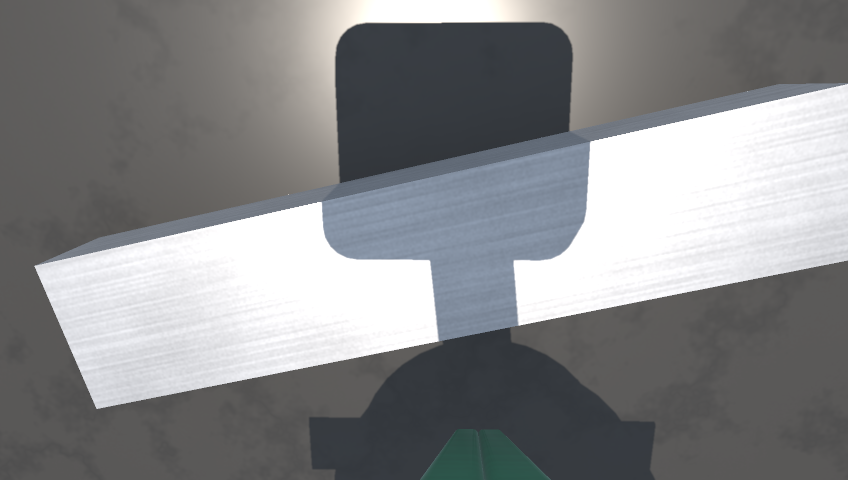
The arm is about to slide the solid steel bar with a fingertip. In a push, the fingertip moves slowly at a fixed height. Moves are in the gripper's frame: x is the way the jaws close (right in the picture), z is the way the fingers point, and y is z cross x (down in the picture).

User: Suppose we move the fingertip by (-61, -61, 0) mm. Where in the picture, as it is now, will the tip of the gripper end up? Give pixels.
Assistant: (196, 185)

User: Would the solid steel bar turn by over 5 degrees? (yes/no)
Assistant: yes
